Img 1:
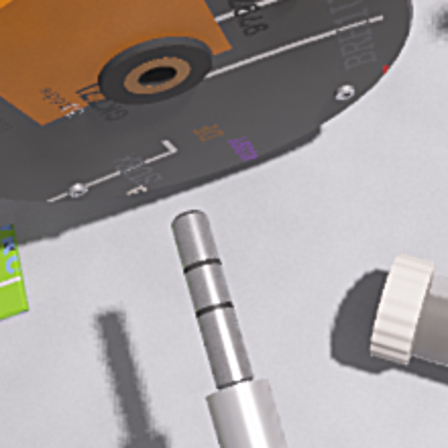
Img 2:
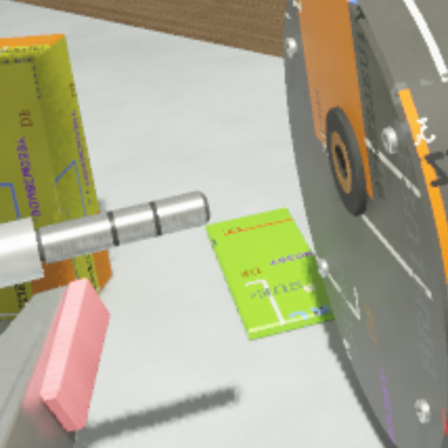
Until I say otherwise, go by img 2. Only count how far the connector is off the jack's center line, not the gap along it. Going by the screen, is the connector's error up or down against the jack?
The error is down on the screen.

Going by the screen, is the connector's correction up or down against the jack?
The correction is up on the screen.

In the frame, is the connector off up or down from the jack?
down

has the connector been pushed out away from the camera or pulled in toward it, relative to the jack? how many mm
pushed out away from the camera, 3.1 mm

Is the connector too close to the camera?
No.

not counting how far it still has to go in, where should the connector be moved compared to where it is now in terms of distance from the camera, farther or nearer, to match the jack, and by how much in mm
nearer, 3.1 mm
